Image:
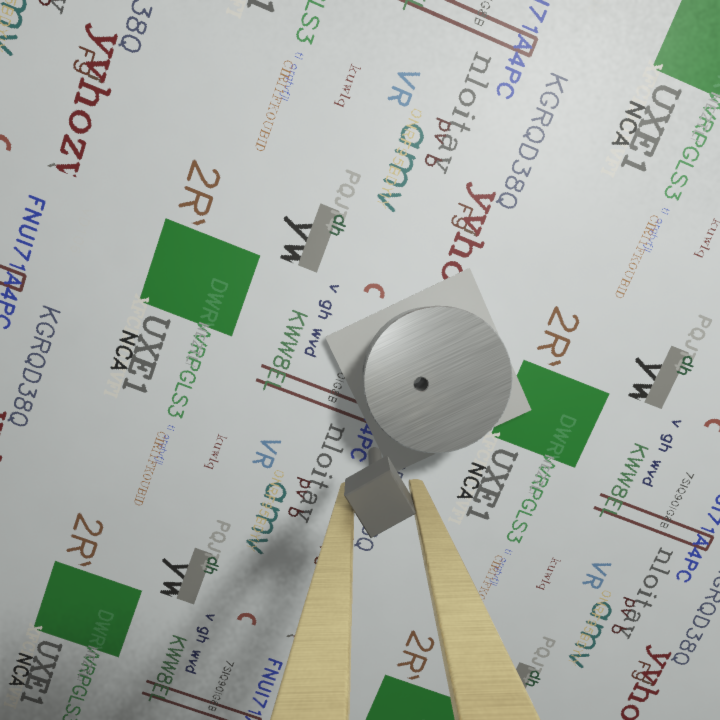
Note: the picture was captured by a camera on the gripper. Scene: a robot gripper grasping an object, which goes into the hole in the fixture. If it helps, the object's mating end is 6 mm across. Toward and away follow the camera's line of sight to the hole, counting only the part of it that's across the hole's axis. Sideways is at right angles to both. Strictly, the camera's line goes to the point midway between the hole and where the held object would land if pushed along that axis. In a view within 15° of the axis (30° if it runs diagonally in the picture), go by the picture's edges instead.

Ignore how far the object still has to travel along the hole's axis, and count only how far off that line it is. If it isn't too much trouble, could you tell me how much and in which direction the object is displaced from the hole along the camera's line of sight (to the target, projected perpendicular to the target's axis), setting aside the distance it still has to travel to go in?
19.0 mm away from the camera
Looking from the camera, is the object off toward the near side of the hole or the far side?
Far side
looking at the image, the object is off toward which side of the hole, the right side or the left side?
the left side
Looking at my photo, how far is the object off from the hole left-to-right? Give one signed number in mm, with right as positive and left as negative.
-30.7 mm
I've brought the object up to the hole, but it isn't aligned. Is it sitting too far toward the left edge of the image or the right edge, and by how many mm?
The left edge, 30.7 mm
